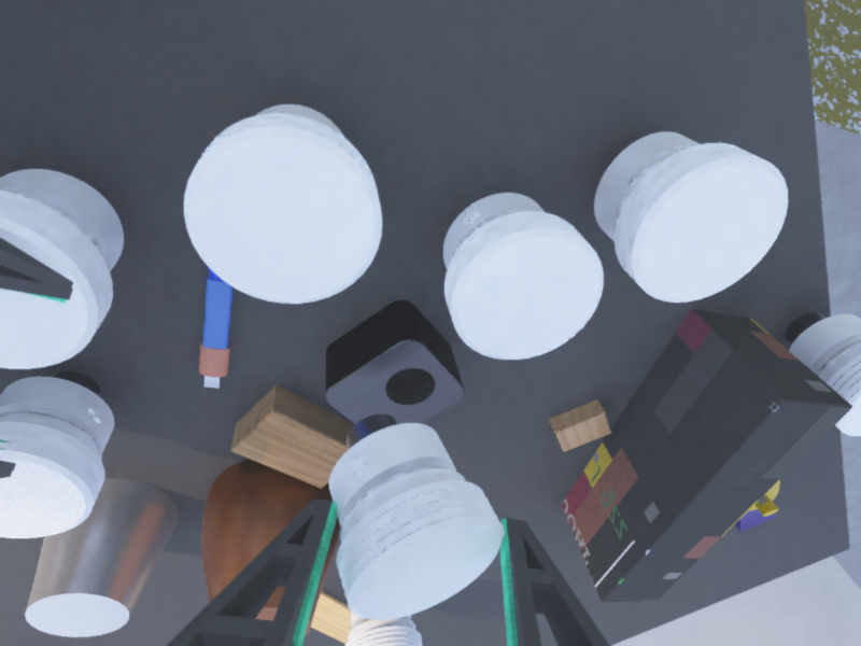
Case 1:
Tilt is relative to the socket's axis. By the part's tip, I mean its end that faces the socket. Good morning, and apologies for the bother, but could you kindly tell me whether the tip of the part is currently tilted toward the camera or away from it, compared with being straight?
Toward
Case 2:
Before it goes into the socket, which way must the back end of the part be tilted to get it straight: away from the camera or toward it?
The back end must be tilted 3° toward the camera.
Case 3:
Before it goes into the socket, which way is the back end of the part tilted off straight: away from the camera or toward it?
The back end is tilted 3° away from the camera.
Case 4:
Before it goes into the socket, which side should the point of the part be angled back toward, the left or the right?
It should be angled back toward the right.
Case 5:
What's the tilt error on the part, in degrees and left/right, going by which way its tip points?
14° left
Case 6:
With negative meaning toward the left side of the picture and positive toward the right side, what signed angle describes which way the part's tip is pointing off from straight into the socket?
-14°
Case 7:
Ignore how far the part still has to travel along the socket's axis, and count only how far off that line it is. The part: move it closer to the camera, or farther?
Farther
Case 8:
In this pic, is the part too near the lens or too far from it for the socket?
Too near
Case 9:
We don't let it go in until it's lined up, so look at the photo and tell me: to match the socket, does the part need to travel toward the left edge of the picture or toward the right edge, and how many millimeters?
Toward the right edge, 14.1 mm
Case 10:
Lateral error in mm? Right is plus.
-14.1 mm
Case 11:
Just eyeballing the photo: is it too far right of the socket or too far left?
It's too far left.
